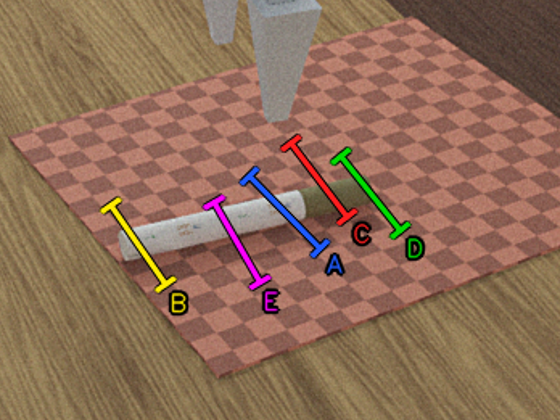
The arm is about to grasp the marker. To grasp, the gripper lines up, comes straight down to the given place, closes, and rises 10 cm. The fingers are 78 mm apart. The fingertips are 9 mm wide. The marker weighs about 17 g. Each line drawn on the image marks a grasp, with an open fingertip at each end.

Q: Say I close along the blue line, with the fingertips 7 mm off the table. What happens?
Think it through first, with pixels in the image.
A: Open fingertips: [249, 176] and [320, 248]
Way in: clear.
The fingers overlap it by 9 mm from their tips.
Width at the pads: 16 mm
Once gripped, the pads press on it head-on.
Weight: about 17 g
Center of mass: [248, 216], 20 mm horizontally from the middle of where it's gripped
The pads can hold that.
Answer: It's held firmly, and lifts cleanly.
